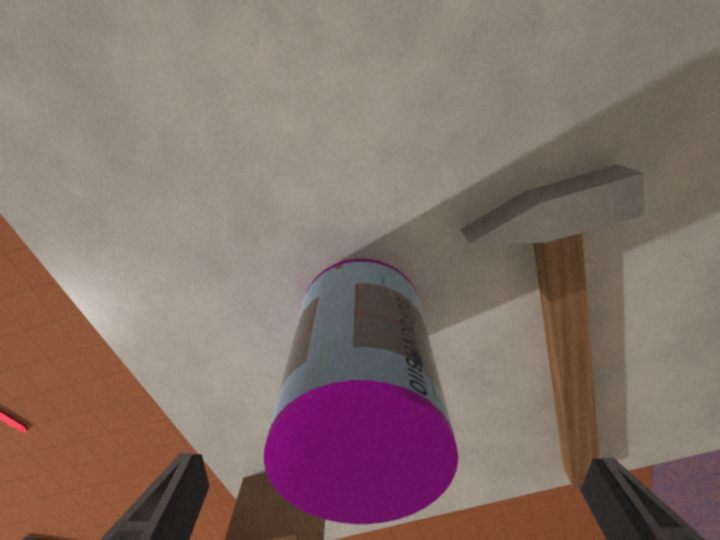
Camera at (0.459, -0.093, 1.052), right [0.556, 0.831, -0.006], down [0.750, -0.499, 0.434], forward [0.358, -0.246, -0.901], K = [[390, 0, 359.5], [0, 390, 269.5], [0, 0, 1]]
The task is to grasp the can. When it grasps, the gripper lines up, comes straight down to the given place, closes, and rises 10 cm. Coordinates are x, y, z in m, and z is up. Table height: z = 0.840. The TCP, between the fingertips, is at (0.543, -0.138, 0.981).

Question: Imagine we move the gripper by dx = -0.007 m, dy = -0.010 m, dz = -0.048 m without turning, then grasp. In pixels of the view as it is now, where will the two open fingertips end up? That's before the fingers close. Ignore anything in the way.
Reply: (220, 354) and (488, 357)

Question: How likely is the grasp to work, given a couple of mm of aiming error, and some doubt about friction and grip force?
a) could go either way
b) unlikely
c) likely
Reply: b
